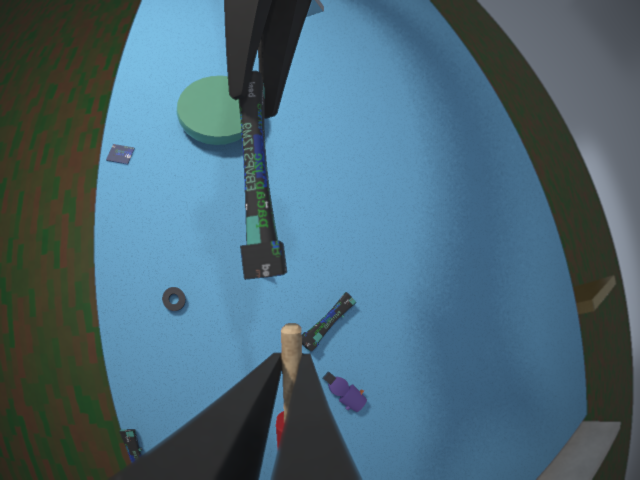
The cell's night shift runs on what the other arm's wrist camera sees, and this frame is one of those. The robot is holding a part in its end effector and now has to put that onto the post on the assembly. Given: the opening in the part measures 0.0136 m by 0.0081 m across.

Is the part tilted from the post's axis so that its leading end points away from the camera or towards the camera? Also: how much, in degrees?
Towards, 1 deg

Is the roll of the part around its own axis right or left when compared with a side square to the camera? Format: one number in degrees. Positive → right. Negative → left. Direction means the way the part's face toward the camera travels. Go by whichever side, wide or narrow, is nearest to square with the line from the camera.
-8

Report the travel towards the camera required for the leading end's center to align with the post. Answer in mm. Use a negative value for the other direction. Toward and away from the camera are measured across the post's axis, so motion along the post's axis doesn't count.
+1.6

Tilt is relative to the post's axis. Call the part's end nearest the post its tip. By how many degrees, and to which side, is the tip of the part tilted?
7° to the right

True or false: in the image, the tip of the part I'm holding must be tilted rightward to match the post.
False

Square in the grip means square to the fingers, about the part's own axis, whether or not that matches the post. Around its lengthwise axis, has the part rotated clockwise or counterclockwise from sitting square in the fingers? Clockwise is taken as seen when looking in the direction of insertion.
Counterclockwise

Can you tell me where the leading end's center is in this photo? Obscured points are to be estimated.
[267, 276]

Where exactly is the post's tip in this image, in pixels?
[291, 326]

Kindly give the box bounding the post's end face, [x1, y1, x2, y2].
[284, 322, 298, 329]

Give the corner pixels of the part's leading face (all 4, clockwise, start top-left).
[243, 280], [253, 276], [287, 272], [284, 275]

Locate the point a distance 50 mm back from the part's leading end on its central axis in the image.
[254, 141]

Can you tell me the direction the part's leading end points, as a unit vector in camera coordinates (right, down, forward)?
[0.12, 0.99, -0.06]

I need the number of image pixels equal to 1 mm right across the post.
2.8

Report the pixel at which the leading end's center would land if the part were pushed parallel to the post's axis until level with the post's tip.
[268, 325]
